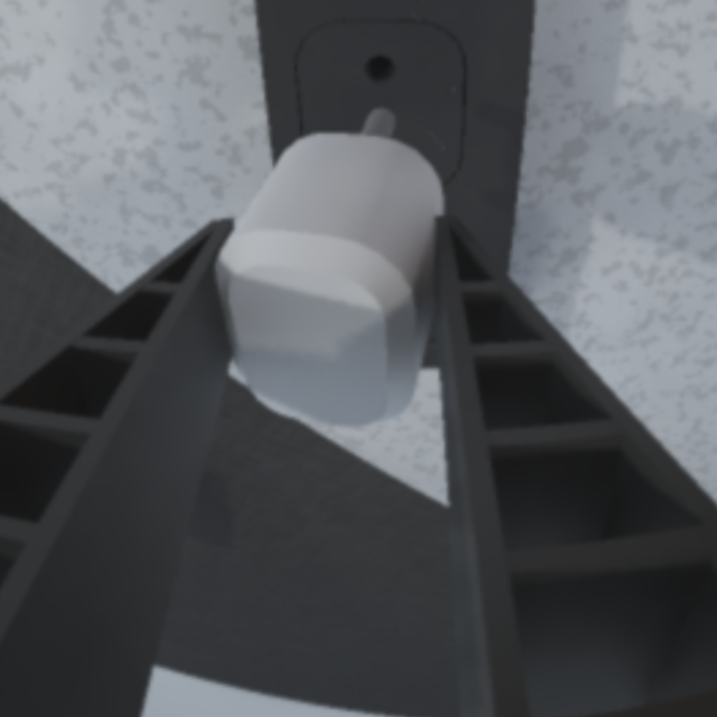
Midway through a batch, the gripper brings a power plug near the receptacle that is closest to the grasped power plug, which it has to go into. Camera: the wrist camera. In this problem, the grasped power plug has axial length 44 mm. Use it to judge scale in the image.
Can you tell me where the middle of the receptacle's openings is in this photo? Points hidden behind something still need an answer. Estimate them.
x=381, y=113

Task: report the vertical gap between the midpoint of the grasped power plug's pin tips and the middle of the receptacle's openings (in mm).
16.6

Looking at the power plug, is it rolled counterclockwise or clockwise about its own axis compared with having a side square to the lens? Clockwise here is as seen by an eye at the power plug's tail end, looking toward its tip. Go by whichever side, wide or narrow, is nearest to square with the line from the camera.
counterclockwise

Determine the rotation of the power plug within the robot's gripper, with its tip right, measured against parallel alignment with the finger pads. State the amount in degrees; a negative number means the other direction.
11

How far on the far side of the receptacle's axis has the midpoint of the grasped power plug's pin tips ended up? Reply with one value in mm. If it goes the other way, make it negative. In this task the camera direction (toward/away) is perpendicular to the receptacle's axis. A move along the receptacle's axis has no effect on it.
0.4

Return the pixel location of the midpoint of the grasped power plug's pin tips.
x=384, y=168

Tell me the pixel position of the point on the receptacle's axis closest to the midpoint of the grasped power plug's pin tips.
x=376, y=166

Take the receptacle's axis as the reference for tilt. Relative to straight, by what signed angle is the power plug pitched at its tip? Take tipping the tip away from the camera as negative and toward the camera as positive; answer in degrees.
-4°

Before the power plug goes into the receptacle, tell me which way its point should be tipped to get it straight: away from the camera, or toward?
Toward

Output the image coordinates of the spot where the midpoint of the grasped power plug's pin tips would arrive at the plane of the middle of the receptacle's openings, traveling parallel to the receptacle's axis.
x=388, y=115

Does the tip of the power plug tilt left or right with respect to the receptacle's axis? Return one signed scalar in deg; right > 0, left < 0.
9

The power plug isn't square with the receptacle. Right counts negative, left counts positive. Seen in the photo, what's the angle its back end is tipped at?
9°

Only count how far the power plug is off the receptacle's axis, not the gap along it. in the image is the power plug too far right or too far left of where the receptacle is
too far right

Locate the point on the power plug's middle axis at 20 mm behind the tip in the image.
x=357, y=238
